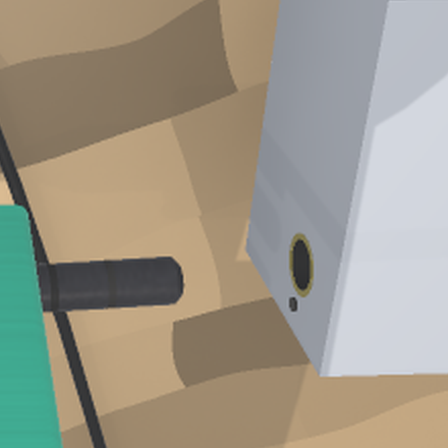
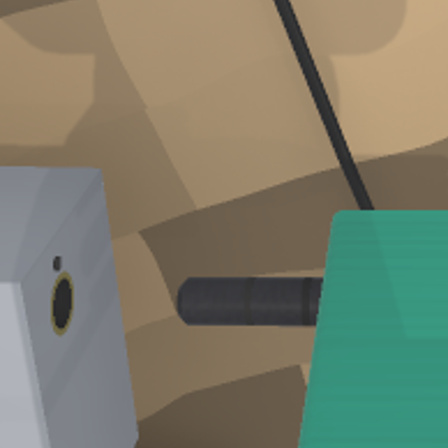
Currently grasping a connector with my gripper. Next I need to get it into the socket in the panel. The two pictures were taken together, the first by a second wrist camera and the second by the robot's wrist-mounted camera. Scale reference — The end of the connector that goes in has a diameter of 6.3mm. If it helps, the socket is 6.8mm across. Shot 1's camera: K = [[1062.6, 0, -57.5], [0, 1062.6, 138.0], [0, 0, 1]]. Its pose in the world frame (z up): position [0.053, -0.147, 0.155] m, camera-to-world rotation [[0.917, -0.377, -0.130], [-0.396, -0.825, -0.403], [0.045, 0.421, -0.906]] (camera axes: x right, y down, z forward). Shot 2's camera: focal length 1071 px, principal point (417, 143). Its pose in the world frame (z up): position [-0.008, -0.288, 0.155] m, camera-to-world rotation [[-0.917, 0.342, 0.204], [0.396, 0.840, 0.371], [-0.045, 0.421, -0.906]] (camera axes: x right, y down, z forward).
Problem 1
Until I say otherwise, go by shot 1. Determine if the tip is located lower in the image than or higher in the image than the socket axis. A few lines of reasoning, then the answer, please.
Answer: Tip at (179, 279), socket at (301, 264)
Gap along the axis ≈ 16.4 mm
Pushed straight in, it lands at (301, 276)
Its miss has a component of 12.1 px down in the image
Scale that way ≈ 7.61 px/mm
Offset = 12.1 / 7.61 = 1.6 mm
Answer: Lower
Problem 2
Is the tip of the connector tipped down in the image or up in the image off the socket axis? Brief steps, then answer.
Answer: Tip at (179, 279)
10 mm back along its center line: (104, 284)
If it were straight, that would be at (103, 281)
The difference has a component of 2.8 px down in the image
At about 7.68 px/mm, that's 2.8 / 7.68 = 0.4 mm
Its tail end leans asin(0.4 / 10) = 2° that way, so its tip points up in the image
Answer: Up
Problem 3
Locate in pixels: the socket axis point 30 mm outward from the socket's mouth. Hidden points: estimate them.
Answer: (76, 270)
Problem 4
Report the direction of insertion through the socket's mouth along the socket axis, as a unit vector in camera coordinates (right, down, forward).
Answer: [1.00, -0.02, 0.04]
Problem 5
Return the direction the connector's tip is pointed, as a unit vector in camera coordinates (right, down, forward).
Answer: [1.00, -0.06, 0.04]
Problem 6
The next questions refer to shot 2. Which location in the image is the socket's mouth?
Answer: (62, 303)
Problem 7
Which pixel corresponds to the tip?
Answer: (181, 300)
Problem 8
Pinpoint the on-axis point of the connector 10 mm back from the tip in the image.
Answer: (256, 301)
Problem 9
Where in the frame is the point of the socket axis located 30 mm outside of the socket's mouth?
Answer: (285, 309)
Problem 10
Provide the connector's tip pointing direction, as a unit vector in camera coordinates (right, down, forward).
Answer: [-1.00, 0.00, 0.07]
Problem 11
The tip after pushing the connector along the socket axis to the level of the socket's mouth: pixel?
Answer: (59, 297)
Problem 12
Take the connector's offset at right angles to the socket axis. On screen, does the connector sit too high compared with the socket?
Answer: Yes
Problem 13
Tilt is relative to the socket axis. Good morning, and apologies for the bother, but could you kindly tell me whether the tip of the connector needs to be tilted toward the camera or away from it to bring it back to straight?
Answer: Toward
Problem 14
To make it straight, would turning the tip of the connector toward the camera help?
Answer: Yes
